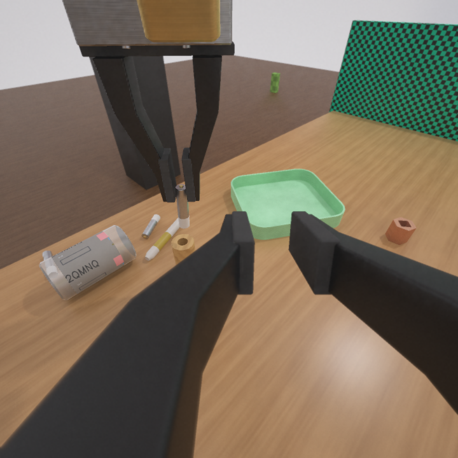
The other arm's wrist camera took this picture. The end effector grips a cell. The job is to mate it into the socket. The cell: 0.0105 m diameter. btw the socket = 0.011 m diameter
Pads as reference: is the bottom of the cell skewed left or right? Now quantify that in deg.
left, 3°
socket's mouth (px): (182, 241)
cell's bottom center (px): (184, 225)
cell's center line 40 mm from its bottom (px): (181, 190)
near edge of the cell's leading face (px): (184, 228)
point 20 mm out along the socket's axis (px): (180, 227)
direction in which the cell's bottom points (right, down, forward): [-0.06, 0.75, 0.66]
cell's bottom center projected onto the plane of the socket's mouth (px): (186, 241)
